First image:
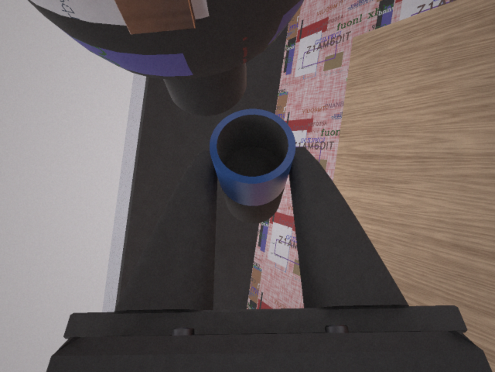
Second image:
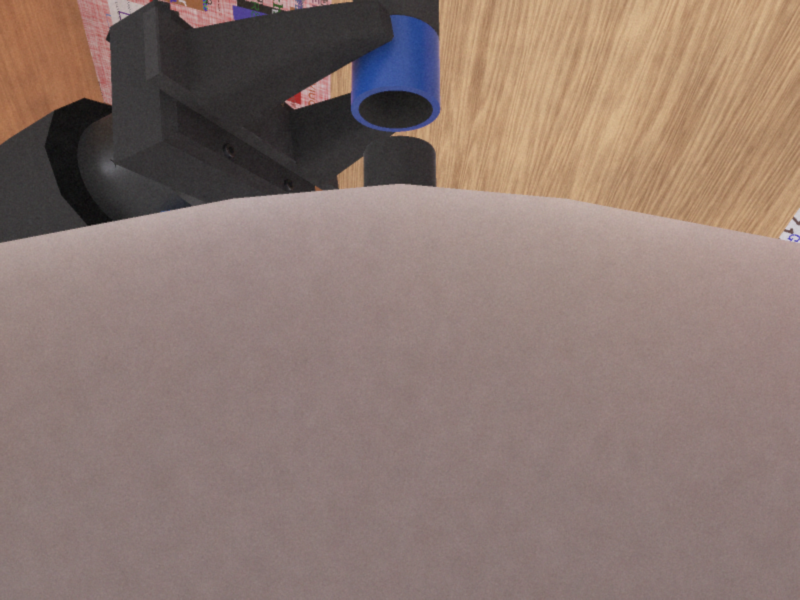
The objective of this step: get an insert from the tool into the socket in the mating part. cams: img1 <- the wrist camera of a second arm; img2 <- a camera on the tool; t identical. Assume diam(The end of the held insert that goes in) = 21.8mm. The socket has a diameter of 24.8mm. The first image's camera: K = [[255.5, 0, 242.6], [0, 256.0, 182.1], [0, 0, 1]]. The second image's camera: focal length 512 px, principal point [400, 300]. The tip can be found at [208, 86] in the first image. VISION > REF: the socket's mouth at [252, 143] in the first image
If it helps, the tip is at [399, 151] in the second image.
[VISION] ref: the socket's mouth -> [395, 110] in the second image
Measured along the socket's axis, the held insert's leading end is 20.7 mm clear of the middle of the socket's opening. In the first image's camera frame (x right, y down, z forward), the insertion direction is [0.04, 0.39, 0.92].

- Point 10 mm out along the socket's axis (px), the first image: [252, 126]
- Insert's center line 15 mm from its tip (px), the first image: [197, 38]
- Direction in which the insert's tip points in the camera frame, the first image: [0.04, 0.39, 0.92]
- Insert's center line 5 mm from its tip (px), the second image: [399, 167]
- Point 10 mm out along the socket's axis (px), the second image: [395, 139]
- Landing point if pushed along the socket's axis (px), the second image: [399, 87]
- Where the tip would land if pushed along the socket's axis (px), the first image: [218, 128]
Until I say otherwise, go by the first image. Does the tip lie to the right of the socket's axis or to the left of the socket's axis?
Left
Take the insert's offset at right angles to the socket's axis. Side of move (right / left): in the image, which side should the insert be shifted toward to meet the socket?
Right
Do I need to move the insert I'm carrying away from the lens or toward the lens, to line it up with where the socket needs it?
I need to move it toward the lens.
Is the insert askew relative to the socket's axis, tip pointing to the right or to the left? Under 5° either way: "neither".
neither
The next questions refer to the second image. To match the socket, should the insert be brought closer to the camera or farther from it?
Farther
